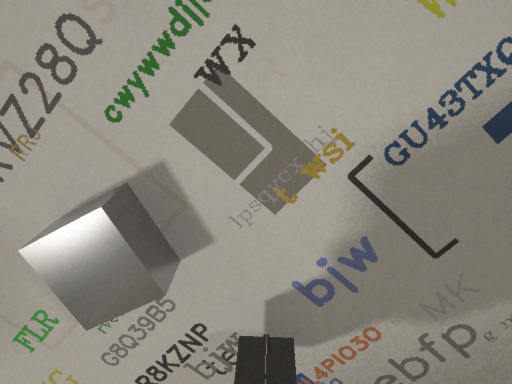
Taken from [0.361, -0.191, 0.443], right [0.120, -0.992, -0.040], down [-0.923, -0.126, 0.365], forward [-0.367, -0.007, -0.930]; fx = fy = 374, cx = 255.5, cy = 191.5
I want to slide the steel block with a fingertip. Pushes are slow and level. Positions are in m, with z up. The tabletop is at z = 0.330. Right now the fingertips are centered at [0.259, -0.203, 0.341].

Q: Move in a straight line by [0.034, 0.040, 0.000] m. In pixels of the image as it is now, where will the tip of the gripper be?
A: [156, 261]

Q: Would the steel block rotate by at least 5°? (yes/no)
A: yes
